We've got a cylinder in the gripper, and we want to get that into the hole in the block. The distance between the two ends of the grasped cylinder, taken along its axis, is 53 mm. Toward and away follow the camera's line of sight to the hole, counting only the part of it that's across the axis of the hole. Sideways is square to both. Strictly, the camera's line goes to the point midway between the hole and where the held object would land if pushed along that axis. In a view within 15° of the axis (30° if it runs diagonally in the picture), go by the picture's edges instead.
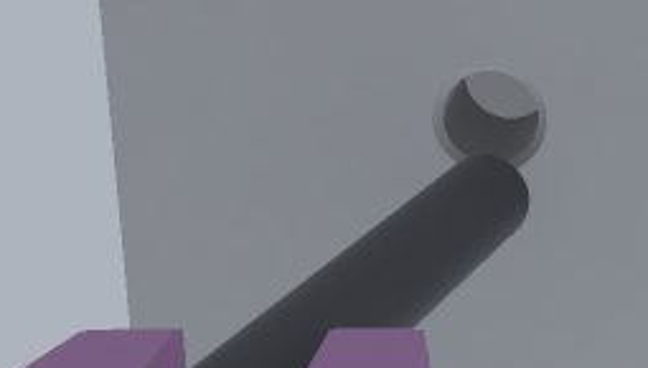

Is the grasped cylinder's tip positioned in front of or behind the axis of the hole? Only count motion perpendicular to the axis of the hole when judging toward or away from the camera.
behind
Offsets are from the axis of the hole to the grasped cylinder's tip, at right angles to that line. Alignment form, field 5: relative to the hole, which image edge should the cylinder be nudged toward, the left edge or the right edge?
Left edge
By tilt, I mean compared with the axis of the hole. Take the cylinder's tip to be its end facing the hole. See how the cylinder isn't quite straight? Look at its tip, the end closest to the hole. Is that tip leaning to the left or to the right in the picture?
Right
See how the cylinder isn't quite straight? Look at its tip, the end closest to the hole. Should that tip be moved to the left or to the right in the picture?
Left
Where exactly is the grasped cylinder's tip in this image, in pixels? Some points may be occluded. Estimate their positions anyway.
(490, 194)
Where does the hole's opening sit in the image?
(489, 119)
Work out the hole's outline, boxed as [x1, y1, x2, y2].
[441, 73, 537, 165]
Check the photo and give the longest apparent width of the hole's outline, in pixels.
97 px
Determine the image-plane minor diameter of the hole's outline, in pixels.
91 px
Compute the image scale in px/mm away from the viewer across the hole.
13.4
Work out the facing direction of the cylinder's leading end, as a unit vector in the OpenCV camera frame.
[0.19, -0.24, 0.95]
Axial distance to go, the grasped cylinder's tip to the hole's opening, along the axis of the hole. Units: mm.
1 mm
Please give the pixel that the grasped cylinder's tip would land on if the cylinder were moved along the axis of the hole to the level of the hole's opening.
(492, 188)
